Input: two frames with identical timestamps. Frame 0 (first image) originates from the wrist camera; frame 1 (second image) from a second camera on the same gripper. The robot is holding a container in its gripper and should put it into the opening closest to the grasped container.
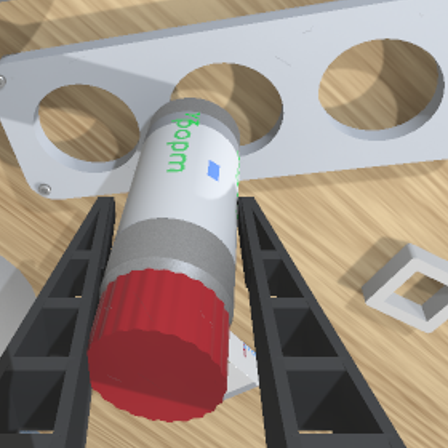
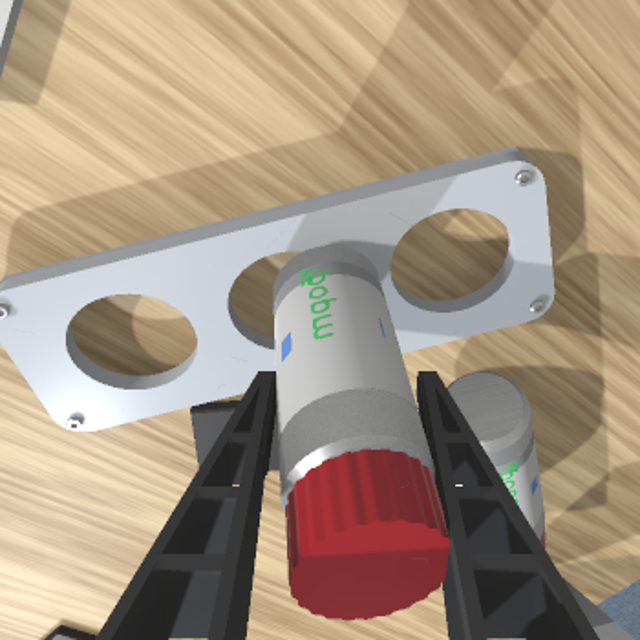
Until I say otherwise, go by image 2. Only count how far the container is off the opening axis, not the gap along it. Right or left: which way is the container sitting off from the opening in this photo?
right
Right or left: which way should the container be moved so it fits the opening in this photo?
left
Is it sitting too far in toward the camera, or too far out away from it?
Too far in toward the camera
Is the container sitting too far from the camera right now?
No
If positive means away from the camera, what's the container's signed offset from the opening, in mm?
-6.9 mm
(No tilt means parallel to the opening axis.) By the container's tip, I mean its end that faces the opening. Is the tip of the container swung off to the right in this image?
No.
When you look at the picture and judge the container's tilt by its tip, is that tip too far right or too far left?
The tip is too far left.
